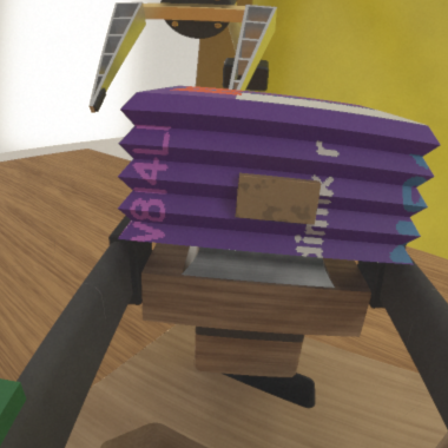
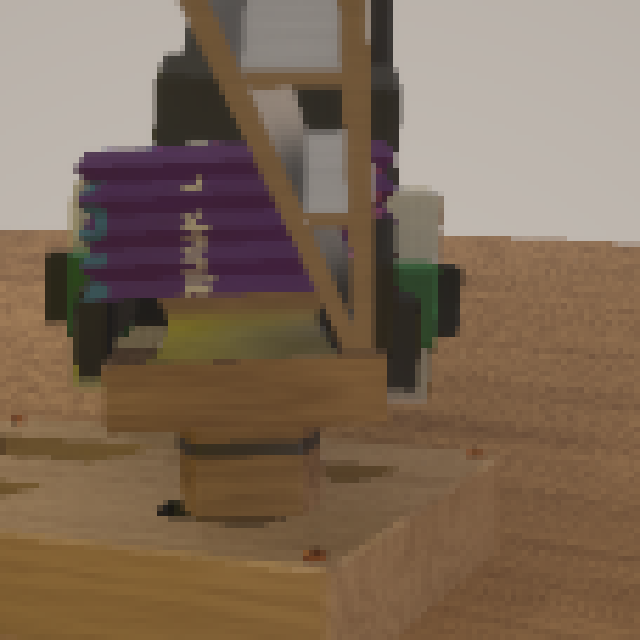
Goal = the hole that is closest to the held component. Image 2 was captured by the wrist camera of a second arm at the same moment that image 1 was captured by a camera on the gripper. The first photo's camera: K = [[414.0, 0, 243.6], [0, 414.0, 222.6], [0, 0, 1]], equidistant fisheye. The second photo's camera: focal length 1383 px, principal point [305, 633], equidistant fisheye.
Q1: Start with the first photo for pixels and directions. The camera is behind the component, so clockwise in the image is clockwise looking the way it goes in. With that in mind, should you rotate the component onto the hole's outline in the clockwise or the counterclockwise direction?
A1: Rotate it in the clockwise direction.

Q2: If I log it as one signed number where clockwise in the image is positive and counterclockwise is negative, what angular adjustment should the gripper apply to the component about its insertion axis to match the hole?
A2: 28°

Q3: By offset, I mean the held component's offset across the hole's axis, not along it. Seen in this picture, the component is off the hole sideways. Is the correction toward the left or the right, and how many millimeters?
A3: Toward the right, 8 mm

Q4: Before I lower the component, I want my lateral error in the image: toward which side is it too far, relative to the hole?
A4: The left.

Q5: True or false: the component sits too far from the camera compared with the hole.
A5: True

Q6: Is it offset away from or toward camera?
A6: Away
